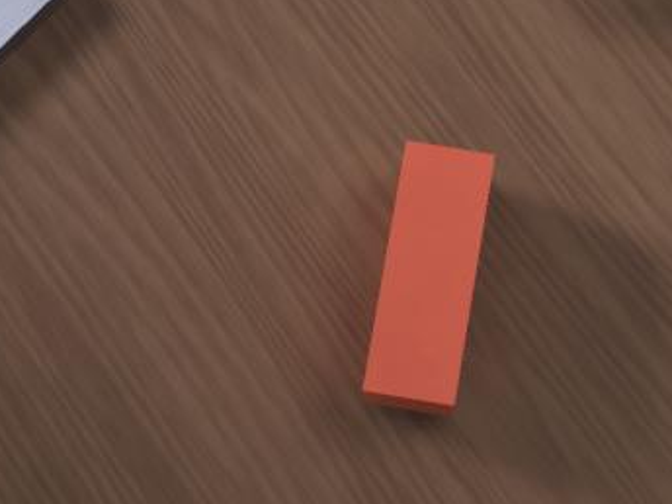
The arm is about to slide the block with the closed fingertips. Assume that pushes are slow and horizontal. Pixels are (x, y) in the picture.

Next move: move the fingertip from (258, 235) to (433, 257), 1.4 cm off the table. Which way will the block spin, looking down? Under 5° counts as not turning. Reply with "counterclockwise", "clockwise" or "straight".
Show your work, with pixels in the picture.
In the picture, it goes mostly right.
The center of mass is at (429, 280).
The push's line passes above the center of mass.
Pushing right, above the center of mass, turns it clockwise.
Answer: clockwise
